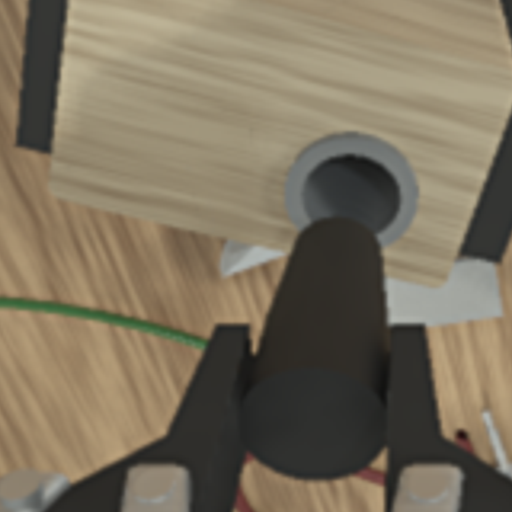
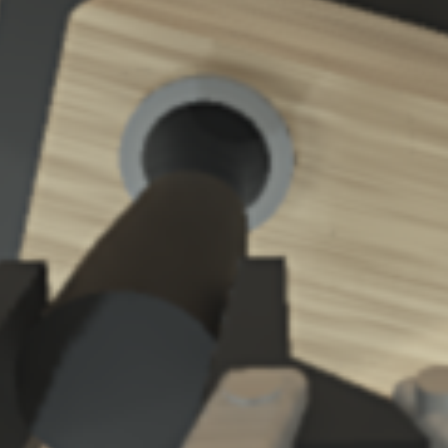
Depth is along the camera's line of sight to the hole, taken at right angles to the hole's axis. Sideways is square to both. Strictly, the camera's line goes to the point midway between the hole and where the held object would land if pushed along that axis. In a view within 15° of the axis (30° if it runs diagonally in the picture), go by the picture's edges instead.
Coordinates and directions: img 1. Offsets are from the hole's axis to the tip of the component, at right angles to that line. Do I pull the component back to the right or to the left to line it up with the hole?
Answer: right
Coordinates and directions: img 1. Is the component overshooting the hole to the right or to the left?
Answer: left
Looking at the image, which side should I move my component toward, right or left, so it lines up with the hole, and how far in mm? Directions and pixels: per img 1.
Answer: Right, 1 mm
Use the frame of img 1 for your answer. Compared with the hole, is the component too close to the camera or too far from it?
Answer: Too close
